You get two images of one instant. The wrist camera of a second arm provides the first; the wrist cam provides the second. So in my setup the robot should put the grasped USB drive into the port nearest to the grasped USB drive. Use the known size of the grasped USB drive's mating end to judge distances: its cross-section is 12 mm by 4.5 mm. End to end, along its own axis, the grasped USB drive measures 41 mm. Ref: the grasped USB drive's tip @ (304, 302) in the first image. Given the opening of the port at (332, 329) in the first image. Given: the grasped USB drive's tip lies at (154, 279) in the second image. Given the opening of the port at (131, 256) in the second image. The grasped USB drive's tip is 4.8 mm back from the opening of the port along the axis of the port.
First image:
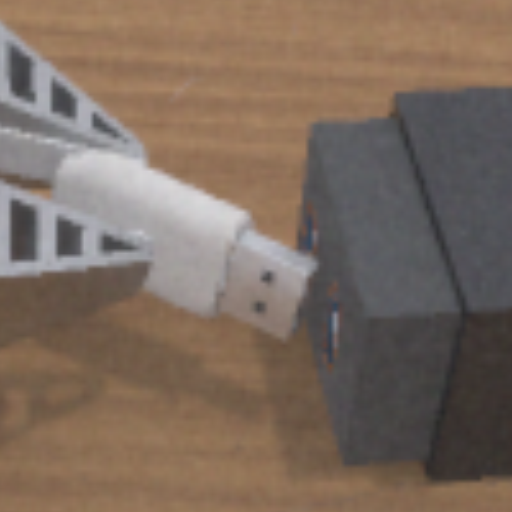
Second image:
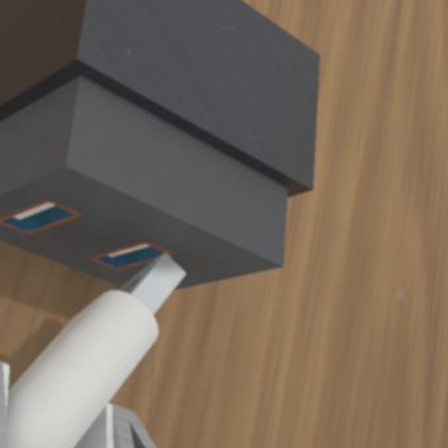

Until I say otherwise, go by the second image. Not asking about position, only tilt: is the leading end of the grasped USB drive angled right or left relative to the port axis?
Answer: Right
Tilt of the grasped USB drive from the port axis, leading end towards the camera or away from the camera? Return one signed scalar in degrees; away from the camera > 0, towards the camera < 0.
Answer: 28
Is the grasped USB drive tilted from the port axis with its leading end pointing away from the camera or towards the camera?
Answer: Away
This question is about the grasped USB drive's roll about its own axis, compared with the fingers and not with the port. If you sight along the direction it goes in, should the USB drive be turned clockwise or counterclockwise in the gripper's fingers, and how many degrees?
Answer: Clockwise, 13 degrees
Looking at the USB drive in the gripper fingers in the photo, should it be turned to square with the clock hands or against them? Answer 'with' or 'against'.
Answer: with
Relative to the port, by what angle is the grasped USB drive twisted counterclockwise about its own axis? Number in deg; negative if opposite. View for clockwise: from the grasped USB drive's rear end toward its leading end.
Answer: 15
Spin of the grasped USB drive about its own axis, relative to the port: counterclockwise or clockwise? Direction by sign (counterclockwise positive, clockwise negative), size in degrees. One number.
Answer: 15
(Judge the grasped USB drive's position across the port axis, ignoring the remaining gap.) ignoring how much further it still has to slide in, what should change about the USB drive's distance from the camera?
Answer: make it farther
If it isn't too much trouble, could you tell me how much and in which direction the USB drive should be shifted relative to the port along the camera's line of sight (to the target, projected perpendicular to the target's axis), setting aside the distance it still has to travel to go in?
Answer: 5 mm away from the camera
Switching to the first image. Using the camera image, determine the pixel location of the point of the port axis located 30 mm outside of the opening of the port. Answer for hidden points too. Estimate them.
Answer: (132, 343)
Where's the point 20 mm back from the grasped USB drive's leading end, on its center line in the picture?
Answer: (184, 247)
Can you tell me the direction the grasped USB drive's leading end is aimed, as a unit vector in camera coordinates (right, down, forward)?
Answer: [0.88, 0.44, -0.17]
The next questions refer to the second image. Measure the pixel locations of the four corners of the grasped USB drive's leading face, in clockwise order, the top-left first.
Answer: (123, 284), (165, 251), (187, 273), (143, 304)
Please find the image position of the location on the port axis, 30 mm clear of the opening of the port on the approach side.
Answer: (106, 447)
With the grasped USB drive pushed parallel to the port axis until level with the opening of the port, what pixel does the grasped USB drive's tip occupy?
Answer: (157, 249)
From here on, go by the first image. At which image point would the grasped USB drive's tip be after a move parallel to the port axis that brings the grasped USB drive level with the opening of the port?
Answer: (336, 300)
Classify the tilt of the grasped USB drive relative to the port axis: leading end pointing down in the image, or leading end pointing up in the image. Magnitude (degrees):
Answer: 28° down
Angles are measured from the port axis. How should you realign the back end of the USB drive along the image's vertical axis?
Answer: Tilt it down
